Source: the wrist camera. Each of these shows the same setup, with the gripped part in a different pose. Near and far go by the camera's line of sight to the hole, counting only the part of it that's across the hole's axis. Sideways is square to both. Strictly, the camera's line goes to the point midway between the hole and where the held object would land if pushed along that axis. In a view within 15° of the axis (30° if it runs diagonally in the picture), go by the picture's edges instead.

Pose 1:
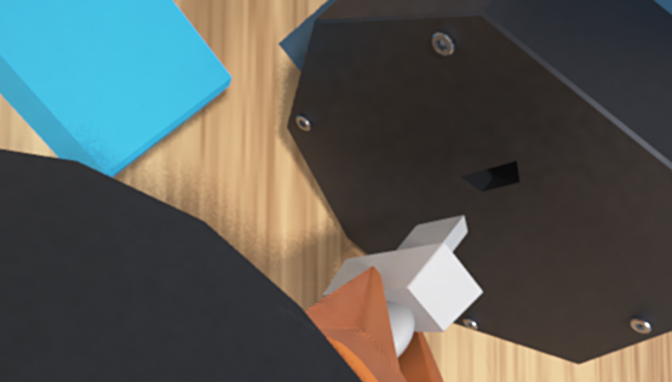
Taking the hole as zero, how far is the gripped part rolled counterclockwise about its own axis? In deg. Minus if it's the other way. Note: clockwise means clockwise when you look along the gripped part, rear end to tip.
0

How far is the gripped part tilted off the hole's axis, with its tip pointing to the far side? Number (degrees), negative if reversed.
1

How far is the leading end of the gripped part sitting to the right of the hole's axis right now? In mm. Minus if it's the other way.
-1.7

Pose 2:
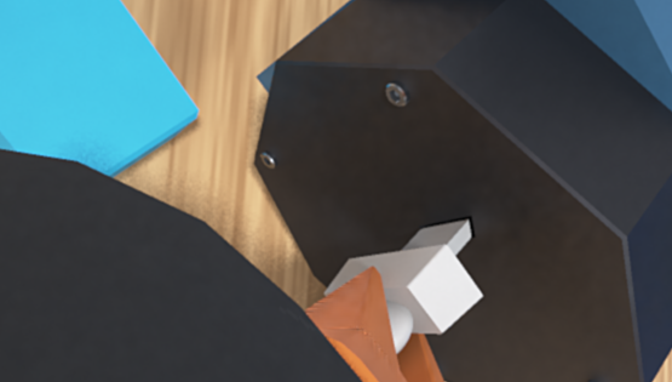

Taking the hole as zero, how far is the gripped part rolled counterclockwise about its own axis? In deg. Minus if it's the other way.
0

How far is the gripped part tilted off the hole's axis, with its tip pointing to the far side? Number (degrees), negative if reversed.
0

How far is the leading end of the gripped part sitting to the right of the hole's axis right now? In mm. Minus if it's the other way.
0.0

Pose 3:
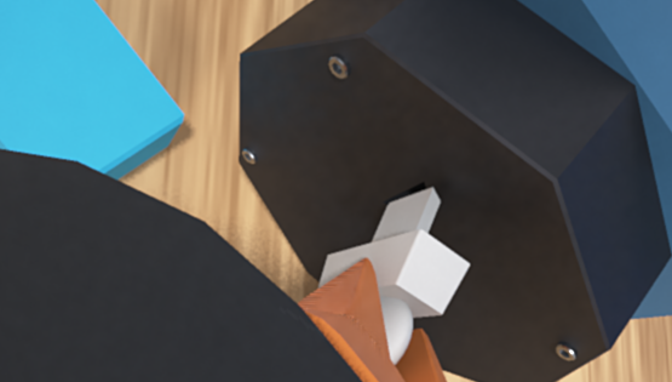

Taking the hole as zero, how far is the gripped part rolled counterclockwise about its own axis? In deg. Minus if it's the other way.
-5

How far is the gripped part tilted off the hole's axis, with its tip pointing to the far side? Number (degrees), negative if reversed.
-3

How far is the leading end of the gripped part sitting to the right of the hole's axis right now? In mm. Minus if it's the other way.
1.0

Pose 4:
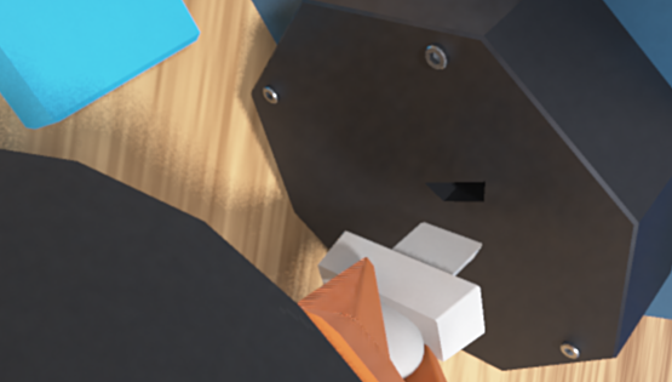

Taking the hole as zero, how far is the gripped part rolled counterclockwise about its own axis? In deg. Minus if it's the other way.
-18

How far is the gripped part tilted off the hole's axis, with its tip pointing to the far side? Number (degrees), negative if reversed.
3

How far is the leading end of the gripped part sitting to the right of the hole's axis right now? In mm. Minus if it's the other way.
5.9
